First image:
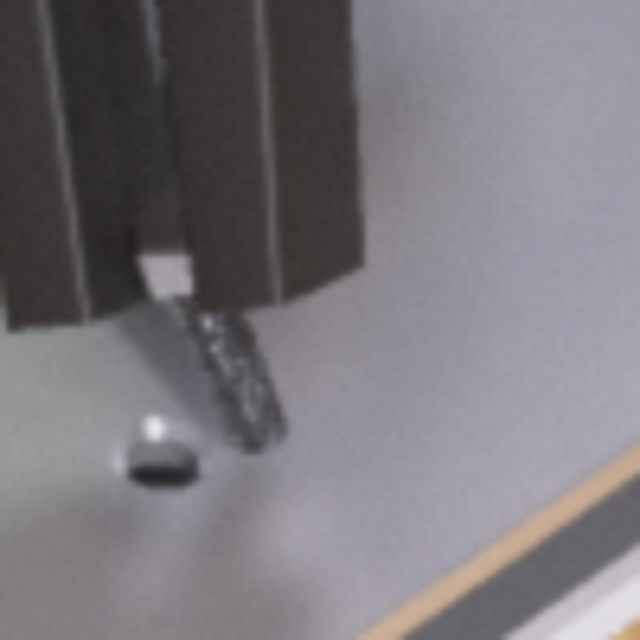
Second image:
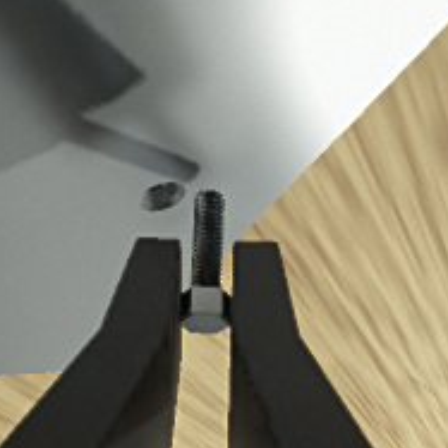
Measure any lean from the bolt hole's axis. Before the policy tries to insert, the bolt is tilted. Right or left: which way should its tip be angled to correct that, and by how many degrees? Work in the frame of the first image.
Left, 20.1 degrees

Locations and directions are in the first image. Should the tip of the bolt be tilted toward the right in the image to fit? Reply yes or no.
no

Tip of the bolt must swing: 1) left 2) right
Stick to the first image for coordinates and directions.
1

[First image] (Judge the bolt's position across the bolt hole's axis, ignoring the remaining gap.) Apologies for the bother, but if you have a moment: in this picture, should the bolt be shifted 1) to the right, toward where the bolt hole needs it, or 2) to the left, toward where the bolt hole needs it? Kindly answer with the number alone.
2
